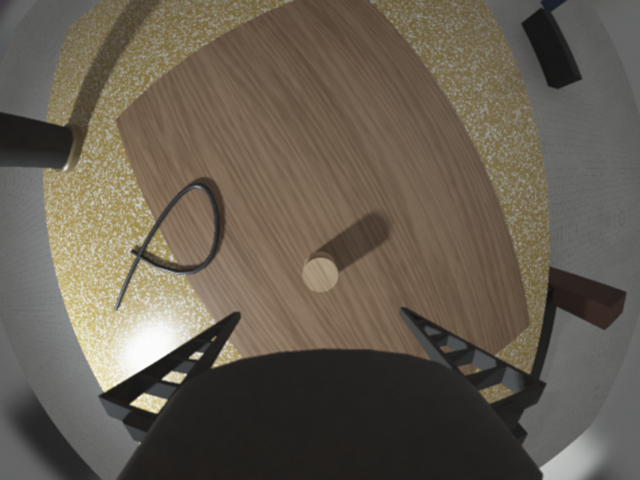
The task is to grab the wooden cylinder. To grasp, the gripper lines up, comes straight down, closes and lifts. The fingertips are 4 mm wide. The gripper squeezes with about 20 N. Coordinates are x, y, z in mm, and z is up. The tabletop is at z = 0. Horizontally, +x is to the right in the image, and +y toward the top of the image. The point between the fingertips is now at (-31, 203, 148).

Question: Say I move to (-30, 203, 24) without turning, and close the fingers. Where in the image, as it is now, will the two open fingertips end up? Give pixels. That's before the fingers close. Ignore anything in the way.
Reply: (275, 266) and (364, 264)

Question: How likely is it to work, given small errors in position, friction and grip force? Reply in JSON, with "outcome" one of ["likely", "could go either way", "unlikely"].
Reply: {"outcome": "likely"}
